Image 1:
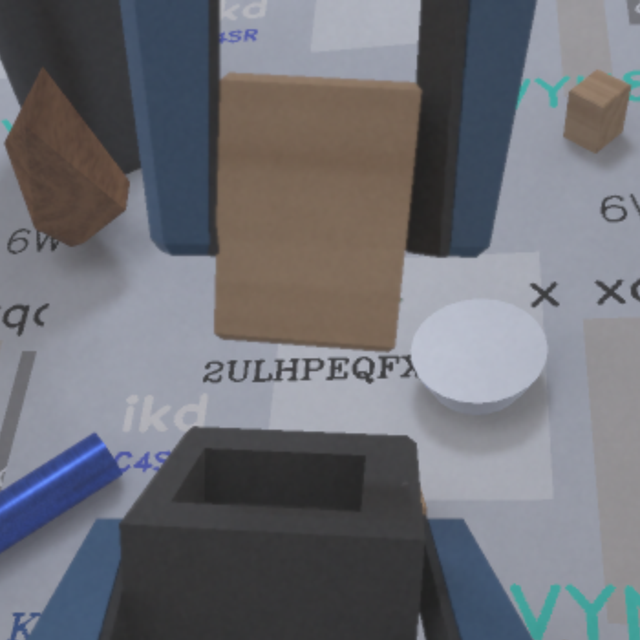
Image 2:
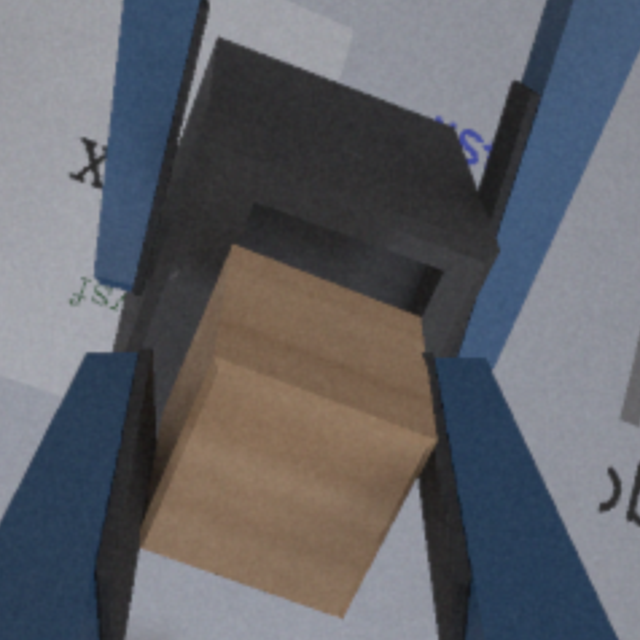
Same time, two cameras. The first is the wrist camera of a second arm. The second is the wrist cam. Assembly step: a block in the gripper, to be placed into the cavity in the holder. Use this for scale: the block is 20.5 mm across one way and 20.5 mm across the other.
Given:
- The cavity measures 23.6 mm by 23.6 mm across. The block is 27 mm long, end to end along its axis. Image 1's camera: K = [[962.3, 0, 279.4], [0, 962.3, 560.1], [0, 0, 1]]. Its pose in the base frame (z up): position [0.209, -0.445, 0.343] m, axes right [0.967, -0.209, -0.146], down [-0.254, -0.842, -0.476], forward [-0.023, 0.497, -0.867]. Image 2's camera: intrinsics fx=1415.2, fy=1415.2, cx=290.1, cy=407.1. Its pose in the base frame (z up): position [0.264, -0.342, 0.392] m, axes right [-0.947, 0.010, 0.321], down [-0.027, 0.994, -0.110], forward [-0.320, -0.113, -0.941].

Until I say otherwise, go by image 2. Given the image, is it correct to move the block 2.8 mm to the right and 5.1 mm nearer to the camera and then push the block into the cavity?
Not yet. That move goes the wrong way. Tilt the block's tail end 2 degrees to the right, pivoting on its leading end. Move the block 2.8 mm to the right and 5.1 mm further from the camera. Then slide it straight in.
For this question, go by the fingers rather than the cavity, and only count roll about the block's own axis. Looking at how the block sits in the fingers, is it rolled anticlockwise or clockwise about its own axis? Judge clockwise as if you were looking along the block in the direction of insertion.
Clockwise
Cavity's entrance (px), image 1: [275, 477]
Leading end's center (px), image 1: [311, 331]
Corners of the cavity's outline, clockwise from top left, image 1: [204, 448], [365, 455], [361, 511], [170, 502]
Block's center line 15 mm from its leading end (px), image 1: [320, 201]
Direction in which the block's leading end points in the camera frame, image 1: [-0.05, 0.92, 0.40]
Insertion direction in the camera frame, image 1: [-0.02, 0.92, 0.39]
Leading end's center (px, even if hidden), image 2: [289, 362]
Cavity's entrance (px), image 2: [312, 323]
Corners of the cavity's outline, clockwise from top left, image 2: [254, 201], [444, 270], [365, 435], [185, 374]
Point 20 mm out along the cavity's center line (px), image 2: [317, 403]
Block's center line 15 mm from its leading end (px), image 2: [285, 431]
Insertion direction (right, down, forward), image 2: [-0.01, -0.48, 0.88]
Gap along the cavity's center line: 20.1 mm
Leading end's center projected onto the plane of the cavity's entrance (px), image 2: [287, 285]
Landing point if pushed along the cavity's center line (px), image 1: [307, 487]
